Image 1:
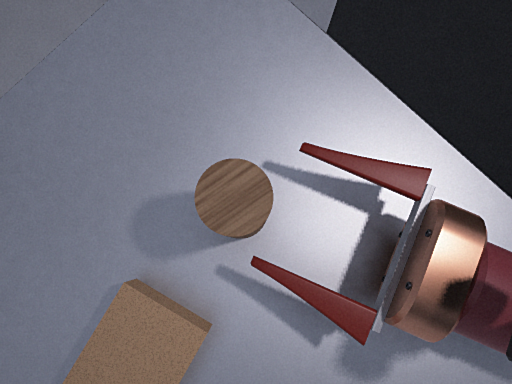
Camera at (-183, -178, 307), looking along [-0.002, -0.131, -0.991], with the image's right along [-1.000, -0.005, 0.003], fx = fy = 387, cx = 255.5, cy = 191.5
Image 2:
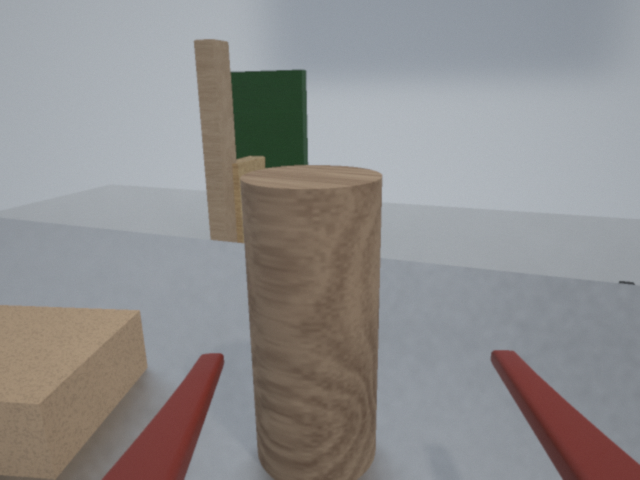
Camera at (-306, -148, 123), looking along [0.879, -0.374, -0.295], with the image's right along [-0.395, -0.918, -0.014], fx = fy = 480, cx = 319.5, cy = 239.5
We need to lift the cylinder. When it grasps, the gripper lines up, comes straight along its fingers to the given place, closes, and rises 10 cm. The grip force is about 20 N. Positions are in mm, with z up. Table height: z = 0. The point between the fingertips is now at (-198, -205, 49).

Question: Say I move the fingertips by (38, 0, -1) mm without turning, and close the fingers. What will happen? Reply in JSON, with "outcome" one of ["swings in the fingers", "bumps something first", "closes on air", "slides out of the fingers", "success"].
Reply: {"outcome": "success"}

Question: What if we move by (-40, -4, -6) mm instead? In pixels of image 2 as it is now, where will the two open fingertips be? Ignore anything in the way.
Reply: (282, 467) and (628, 463)

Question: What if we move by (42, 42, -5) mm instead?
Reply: (74, 340) and (303, 338)
